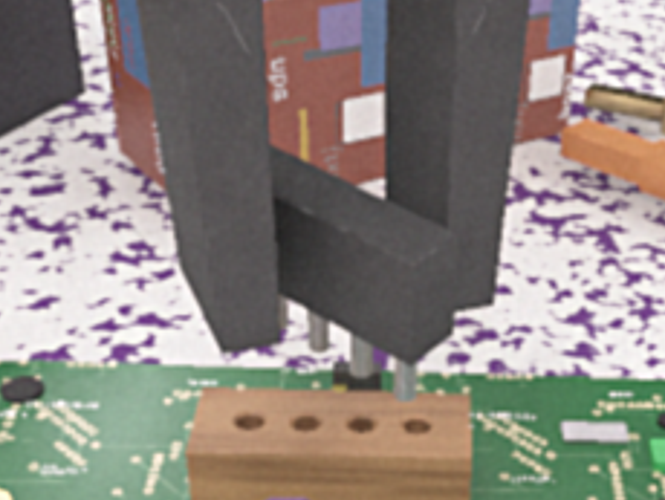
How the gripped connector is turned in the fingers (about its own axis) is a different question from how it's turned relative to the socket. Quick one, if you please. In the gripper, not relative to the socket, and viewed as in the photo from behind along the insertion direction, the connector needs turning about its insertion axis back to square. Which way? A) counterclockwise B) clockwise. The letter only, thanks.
B
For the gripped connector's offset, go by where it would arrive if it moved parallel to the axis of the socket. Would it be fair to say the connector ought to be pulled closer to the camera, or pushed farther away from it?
pulled
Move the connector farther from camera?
No
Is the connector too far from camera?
Yes
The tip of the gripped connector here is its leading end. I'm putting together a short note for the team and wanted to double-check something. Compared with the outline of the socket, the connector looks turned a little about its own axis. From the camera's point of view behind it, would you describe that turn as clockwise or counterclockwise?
Clockwise
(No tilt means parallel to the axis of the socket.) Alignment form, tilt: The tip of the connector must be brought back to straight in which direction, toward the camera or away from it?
The tip must be brought back 5° toward the camera.
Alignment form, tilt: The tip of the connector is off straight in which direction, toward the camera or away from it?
The tip is off straight by 5° away from the camera.
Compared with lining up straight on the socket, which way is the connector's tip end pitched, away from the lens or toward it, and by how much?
Away from the lens, 5°
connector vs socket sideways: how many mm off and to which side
1.1 mm, right
